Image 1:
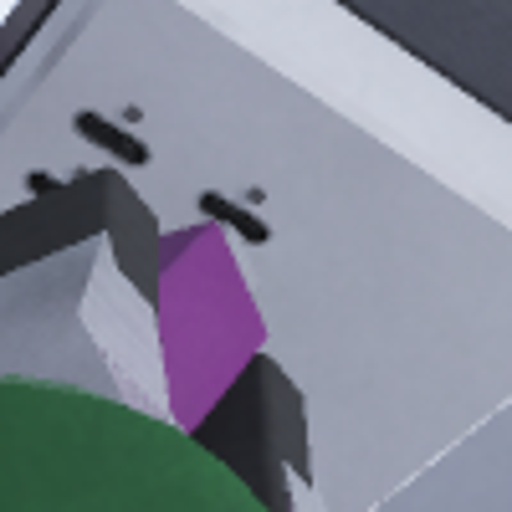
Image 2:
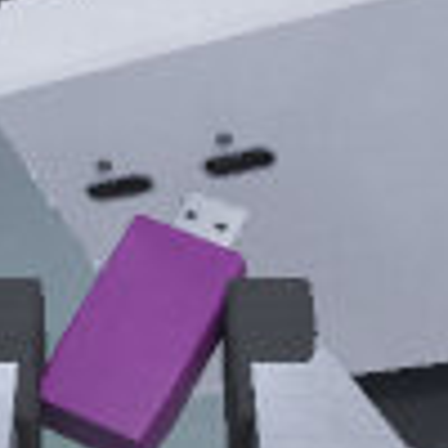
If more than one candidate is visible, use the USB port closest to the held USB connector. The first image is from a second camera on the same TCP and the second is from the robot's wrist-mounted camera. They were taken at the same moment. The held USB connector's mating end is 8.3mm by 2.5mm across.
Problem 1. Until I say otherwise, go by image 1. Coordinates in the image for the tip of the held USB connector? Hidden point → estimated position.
(238, 257)

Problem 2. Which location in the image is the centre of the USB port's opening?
(233, 218)

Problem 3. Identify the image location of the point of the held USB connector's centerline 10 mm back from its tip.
(199, 299)

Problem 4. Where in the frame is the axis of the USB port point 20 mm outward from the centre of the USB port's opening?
(207, 339)

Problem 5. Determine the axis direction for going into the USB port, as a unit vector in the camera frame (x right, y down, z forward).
[0.17, -0.59, 0.79]

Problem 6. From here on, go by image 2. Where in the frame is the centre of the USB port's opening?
(238, 162)

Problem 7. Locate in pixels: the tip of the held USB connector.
(218, 205)

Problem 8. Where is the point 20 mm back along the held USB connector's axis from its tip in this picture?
(138, 345)

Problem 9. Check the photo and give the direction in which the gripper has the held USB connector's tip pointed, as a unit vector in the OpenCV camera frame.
[0.45, -0.76, 0.47]

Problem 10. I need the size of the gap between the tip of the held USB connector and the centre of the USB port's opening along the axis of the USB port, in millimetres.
9.5 mm

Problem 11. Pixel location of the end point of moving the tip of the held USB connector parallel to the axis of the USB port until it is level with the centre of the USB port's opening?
(230, 146)

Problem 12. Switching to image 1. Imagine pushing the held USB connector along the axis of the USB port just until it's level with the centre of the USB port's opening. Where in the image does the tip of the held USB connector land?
(249, 202)

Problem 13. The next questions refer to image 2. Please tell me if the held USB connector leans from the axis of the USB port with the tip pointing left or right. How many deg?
Right, 16°

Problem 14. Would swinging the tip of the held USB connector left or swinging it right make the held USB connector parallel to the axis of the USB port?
Left

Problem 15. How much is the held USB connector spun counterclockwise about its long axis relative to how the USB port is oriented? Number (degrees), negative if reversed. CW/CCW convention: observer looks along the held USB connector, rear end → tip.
-26

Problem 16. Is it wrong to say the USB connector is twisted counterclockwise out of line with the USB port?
Yes

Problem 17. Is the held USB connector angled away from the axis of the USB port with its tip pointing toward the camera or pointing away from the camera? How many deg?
Toward, 10°

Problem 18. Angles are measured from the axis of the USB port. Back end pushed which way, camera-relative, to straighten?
Toward the camera.

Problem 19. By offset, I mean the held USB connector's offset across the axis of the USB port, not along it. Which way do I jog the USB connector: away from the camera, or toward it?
away
